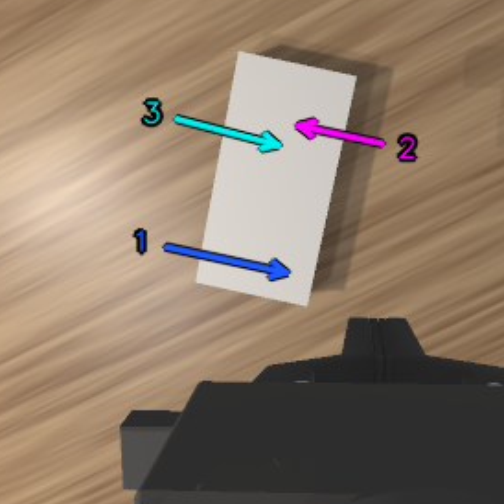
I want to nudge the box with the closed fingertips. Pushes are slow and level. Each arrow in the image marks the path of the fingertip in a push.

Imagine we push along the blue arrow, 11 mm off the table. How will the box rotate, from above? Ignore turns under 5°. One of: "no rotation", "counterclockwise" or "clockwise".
counterclockwise
